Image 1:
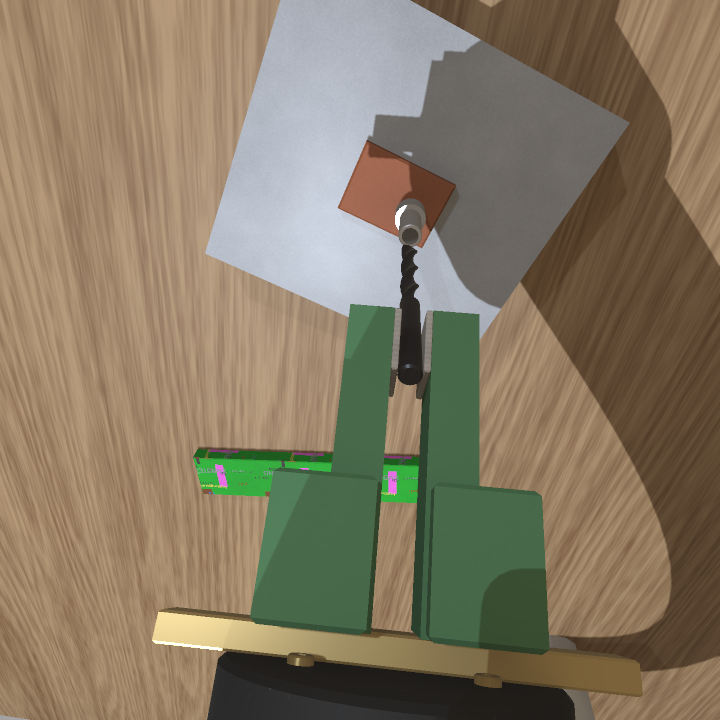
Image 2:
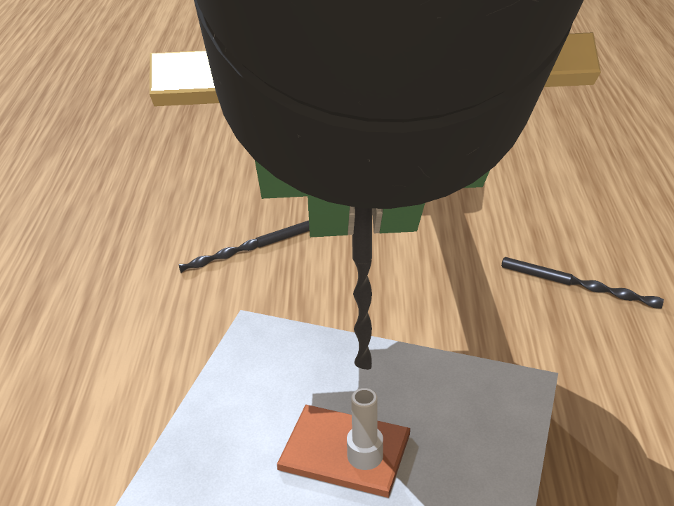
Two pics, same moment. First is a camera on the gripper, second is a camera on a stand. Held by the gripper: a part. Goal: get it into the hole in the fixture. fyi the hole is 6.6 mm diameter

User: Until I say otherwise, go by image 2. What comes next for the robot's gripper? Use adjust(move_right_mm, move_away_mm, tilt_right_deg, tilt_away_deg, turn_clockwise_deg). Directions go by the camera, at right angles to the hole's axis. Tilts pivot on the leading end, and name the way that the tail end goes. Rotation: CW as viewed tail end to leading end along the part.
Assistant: adjust(0.2, 0.0, 0, 0, 0)
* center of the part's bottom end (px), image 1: [409, 249]
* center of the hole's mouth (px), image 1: [410, 236]
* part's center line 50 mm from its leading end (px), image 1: [409, 312]
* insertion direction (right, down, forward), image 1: [0.09, -0.53, 0.84]
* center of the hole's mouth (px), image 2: [364, 396]
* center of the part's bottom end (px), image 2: [363, 366]
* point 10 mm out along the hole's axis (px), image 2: [363, 376]
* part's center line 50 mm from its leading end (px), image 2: [362, 246]
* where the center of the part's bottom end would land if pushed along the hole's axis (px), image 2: [363, 396]
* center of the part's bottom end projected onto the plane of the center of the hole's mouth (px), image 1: [409, 236]
